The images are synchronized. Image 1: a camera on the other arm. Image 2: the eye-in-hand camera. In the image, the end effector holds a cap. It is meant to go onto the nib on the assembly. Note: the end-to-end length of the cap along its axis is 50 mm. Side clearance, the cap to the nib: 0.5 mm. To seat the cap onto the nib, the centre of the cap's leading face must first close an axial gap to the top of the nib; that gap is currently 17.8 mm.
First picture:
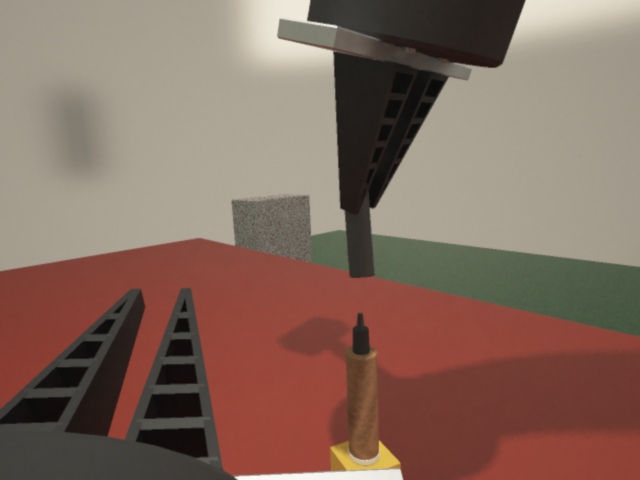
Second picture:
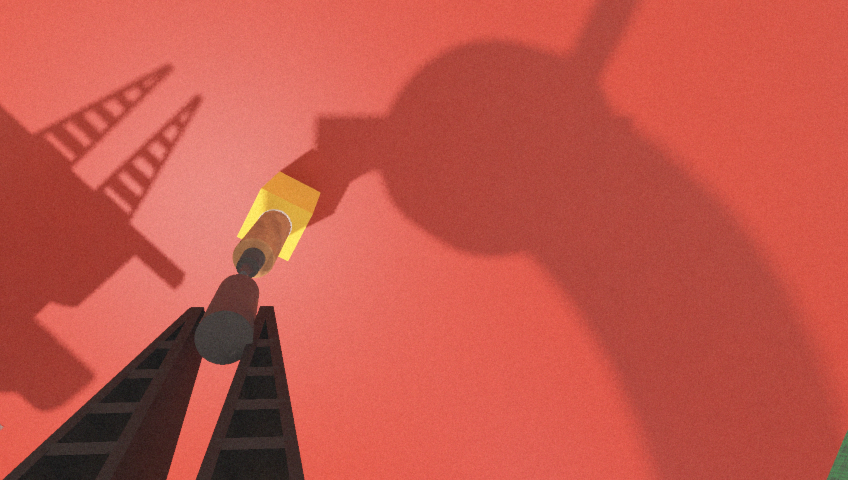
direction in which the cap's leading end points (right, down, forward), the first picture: [0.07, 1.00, -0.01]
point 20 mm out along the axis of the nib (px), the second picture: x=230, y=294
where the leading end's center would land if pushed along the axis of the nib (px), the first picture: x=363, y=312
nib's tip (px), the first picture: x=360, y=313
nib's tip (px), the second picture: x=243, y=274
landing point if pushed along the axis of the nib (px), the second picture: x=249, y=275
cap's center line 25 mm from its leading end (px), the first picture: x=358, y=224

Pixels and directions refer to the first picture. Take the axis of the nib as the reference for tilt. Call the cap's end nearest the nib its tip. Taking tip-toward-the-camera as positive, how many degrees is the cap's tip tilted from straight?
11 degrees

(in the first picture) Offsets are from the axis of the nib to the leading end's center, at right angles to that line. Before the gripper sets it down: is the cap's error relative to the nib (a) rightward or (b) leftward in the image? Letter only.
a

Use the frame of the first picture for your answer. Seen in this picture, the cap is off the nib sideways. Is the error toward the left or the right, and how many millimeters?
Toward the right, 1.4 mm

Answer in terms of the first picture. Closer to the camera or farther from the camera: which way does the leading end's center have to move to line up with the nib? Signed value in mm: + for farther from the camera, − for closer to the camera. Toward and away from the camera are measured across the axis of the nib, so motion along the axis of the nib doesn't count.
-1.5

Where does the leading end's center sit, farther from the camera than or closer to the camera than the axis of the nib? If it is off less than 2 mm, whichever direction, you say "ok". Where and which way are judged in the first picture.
ok
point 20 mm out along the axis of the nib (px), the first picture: x=359, y=272
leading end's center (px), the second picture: x=238, y=293
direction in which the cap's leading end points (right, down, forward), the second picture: [-0.26, -0.10, 0.96]
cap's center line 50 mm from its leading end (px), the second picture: x=224, y=337

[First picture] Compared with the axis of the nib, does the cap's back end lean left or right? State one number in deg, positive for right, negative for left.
-3
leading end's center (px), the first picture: x=362, y=276
